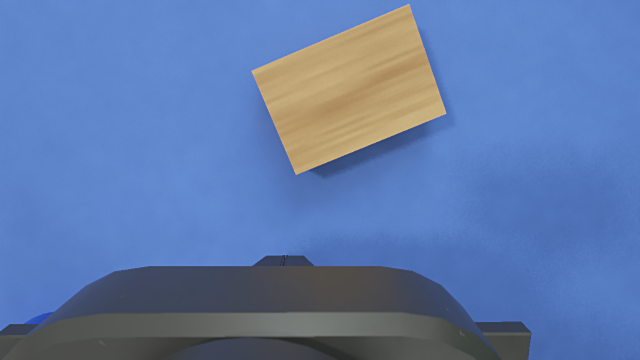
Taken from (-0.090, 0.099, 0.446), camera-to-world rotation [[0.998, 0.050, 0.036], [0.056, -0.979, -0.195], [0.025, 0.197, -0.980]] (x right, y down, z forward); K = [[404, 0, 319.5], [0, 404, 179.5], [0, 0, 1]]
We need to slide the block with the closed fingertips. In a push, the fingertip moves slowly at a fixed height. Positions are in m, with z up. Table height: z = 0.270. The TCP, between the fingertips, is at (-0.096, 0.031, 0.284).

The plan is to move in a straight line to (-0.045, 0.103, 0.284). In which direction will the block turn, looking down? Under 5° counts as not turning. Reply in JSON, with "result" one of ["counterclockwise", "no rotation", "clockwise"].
{"result": "counterclockwise"}
